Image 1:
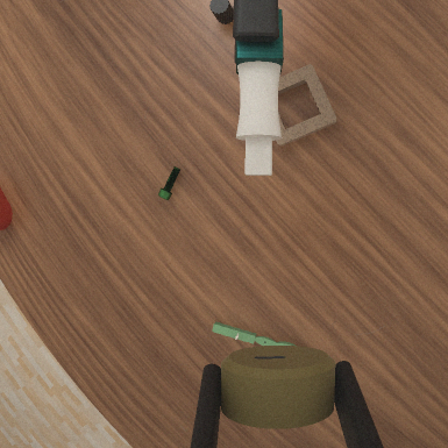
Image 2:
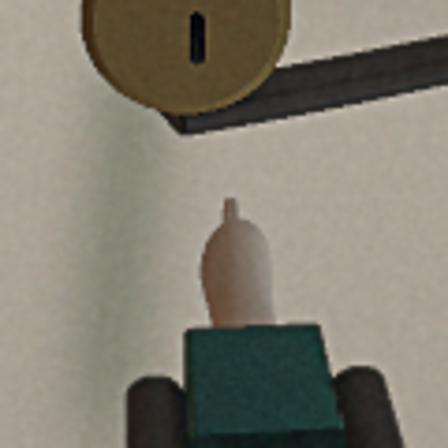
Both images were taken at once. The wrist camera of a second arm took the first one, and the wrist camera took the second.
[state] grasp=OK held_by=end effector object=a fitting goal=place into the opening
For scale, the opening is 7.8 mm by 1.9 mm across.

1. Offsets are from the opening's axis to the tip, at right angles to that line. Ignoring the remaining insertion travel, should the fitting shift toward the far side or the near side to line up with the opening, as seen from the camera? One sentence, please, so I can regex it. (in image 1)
It should shift toward the far side.
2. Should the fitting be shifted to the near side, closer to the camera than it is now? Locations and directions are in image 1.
No
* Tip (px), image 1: (258, 175)
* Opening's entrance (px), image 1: (270, 357)
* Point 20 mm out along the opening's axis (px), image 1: (270, 287)
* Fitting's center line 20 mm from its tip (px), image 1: (259, 106)
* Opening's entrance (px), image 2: (196, 38)
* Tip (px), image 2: (230, 224)
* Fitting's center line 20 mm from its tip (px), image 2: (242, 316)
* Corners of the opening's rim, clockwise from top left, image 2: (190, 14), (203, 14), (203, 62), (190, 62)
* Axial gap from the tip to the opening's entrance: 51.0 mm
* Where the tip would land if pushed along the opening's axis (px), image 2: (209, 58)
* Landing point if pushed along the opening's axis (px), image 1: (257, 359)
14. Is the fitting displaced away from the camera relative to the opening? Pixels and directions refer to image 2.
Yes
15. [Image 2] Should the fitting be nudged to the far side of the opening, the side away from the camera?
No
